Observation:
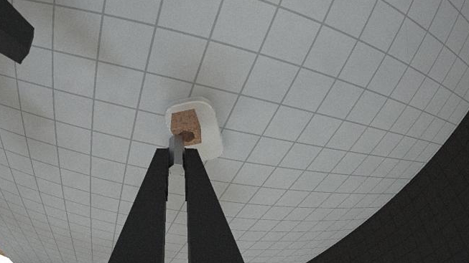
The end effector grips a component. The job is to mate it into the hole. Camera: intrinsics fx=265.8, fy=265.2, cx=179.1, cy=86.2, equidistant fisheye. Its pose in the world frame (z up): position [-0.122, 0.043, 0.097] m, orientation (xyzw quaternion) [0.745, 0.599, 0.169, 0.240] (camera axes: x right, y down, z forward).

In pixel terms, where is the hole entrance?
(186, 136)
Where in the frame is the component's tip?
(176, 139)
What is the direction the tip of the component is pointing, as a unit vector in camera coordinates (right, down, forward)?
[0.00, -0.47, 0.88]
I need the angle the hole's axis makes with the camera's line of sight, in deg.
45°
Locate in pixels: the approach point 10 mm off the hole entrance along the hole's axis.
(185, 148)
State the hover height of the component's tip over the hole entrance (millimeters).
2.0 mm
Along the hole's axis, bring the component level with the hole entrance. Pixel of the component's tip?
(176, 137)
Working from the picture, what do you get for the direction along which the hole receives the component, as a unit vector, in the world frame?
[0.00, 0.00, -1.00]
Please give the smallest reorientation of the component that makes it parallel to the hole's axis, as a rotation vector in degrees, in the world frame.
[4, 6, 0]
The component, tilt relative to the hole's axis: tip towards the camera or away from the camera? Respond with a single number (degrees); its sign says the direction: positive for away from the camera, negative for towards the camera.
+6
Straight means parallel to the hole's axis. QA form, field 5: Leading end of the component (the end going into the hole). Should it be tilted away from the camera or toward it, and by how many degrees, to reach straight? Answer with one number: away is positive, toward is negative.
-6°
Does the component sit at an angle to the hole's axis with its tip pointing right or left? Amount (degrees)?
left, 2°
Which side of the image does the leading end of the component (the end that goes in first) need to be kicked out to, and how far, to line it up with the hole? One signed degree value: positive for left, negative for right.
-2°
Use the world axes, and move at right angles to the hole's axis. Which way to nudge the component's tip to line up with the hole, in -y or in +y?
+y
